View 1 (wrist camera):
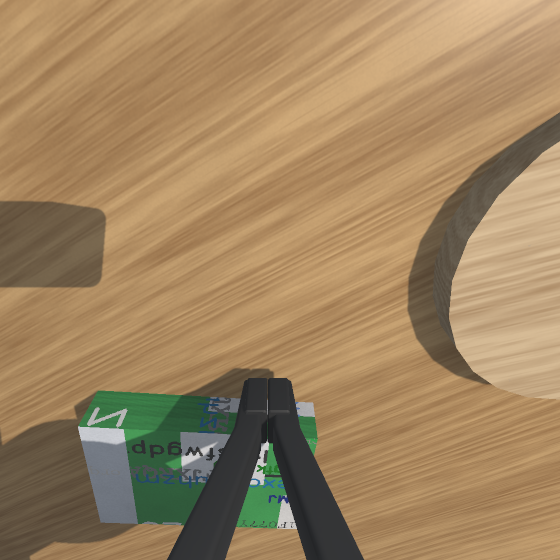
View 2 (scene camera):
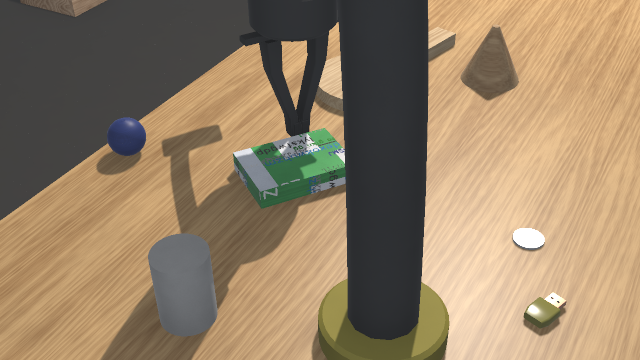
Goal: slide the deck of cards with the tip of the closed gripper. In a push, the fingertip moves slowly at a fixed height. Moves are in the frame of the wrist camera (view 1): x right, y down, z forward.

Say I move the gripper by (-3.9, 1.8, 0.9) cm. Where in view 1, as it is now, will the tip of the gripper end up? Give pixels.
(173, 429)

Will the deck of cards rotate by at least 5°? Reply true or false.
true

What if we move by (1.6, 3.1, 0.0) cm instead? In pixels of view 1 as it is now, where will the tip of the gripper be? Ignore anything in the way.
(308, 473)
